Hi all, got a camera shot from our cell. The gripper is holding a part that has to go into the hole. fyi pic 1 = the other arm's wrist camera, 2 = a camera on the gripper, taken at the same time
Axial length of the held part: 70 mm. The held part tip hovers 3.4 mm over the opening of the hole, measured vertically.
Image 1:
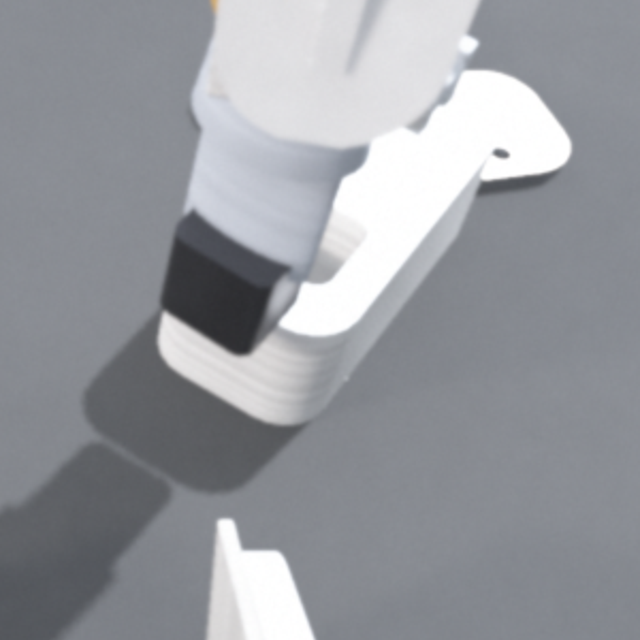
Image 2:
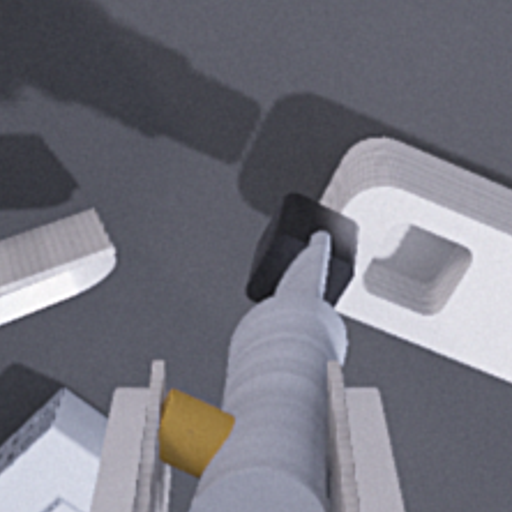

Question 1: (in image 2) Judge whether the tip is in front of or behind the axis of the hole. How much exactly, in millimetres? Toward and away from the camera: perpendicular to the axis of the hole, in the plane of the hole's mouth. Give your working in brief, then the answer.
Image 2: tip at (307, 235), hole at (416, 270)
Image 1: tip at (227, 302), hole at (299, 233)
Let g be the gap along the axis, d the offset away from image 2's camera, and s the offset to the right in image 2
s ≈ -18.9 mm
In image 2 it looks -8.0 mm out along the axis: 0.53 g + 0.84 d + 0.08 s = -8.0
In image 1 it looks -11.2 mm out along the axis: 0.74 g + 0.13 d + 0.66 s = -11.2
Solving: g = 3.5 mm, d = -9.9 mm
So: in front, 9.9 mm
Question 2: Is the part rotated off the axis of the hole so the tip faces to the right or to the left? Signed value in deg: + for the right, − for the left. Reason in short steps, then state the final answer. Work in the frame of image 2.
Tip at (307, 235)
50 mm back along its center line: (273, 425)
If it were straight, that would be at (299, 422)
The difference has a component of 26.9 px to the left
At about 7.39 px/mm, that's 26.9 / 7.39 = 3.6 mm
Its rear end leans asin(3.6 / 50) = 4° that way, so its tip points to the right
So: 4
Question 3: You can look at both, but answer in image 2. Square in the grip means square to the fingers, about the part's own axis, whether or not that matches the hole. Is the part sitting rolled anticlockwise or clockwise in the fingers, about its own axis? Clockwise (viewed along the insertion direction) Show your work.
Across its tip, its midline runs from (272, 219) to (343, 252)
Square in the fingers, that would run from (268, 233) to (347, 238)
So it's rolled about 25° clockwise
So: clockwise
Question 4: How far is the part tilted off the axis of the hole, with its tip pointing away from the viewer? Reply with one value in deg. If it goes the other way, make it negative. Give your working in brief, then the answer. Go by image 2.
Tip at (307, 235)
50 mm back along its center line: (273, 425)
If it were straight, that would be at (299, 422)
The difference has a component of 3.6 px away from the viewer
At about 5.84 px/mm, that's 3.6 / 5.84 = 0.6 mm
Its rear end leans asin(0.6 / 50) = 1° that way, so its tip points toward the viewer
So: -1
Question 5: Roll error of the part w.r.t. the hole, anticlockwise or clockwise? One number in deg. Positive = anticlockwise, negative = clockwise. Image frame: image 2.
-2
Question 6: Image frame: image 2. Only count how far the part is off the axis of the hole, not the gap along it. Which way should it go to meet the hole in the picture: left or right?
Right
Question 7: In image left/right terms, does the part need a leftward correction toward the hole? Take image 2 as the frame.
No
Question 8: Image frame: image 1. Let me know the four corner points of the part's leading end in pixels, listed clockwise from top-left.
(213, 247), (299, 298), (243, 362), (155, 306)
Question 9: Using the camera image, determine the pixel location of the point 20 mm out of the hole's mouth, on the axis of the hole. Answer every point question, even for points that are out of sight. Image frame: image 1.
(331, 125)
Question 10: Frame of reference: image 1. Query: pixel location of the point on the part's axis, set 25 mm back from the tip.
(266, 171)
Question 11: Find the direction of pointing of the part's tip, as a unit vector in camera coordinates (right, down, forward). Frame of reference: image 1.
[-0.04, 0.60, 0.80]
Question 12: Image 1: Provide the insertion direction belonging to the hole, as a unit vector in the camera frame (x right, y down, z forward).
[-0.04, 0.65, 0.76]
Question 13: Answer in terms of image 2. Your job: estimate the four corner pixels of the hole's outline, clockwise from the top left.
(396, 216), (480, 251), (435, 321), (354, 288)
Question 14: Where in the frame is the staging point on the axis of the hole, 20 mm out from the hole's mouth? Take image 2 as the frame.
(424, 334)
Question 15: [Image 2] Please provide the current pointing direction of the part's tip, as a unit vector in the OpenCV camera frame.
[0.14, -0.49, 0.86]
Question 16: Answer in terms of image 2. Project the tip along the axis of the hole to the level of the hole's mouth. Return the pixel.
(308, 226)
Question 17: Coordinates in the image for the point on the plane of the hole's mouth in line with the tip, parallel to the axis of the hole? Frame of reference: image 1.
(223, 319)
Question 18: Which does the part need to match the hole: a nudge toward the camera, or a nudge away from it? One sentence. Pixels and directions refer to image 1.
It needs a nudge away from the camera.
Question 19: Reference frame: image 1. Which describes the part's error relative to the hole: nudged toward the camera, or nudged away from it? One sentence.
It's nudged toward the camera.
